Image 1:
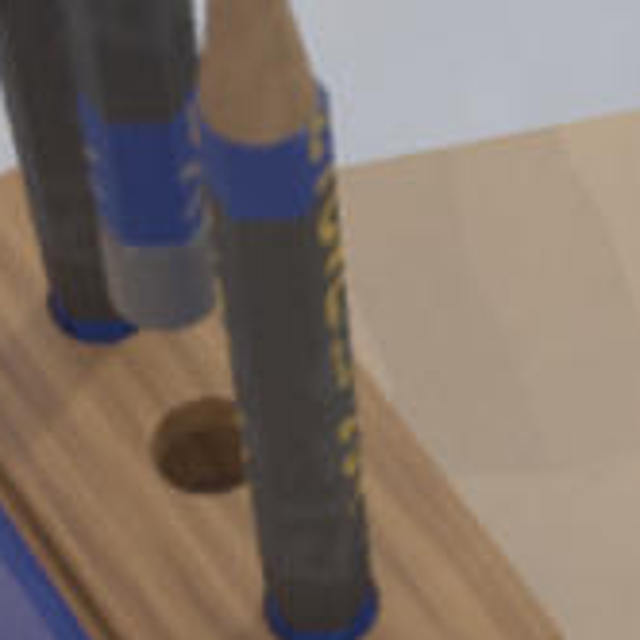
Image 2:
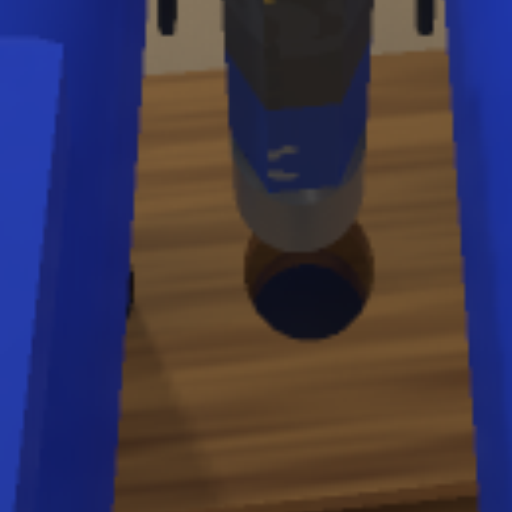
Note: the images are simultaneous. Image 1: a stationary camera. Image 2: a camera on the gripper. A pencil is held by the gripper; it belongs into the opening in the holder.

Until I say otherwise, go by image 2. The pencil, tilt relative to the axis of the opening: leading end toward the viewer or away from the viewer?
Toward
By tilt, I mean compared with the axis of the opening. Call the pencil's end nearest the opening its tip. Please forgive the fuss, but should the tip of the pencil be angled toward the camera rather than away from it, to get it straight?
No
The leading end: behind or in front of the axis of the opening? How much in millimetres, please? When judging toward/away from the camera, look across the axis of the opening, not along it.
In front, 1 mm
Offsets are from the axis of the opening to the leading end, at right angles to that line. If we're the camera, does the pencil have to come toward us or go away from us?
away from us
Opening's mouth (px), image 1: (209, 446)
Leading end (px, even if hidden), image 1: (167, 291)
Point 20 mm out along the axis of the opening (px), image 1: (188, 328)
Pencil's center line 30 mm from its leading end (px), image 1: (137, 69)
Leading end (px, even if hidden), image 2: (298, 186)
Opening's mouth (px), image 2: (308, 267)
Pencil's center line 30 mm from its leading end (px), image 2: (298, 32)
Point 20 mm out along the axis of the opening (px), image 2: (310, 194)
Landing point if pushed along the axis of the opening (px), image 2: (298, 280)
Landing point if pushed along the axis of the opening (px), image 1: (195, 443)
